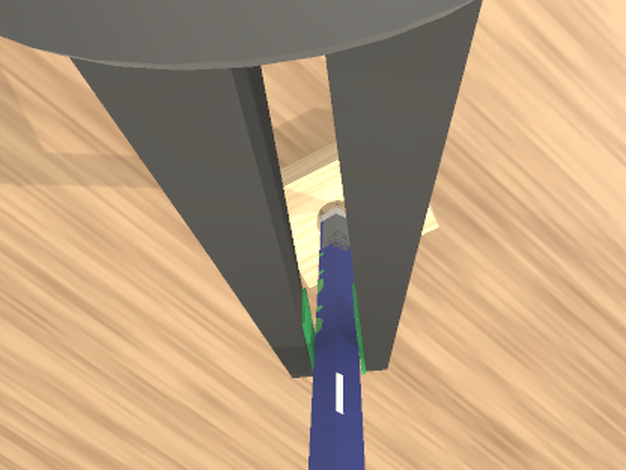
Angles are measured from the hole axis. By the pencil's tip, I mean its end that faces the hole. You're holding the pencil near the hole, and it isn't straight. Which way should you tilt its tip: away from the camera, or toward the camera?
away
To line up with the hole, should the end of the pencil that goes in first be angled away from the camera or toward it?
away
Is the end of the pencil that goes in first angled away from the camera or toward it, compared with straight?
toward
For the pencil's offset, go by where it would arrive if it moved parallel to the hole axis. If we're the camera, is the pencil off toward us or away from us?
toward us
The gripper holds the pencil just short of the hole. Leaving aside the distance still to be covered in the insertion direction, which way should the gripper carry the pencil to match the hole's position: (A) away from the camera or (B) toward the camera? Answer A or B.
A
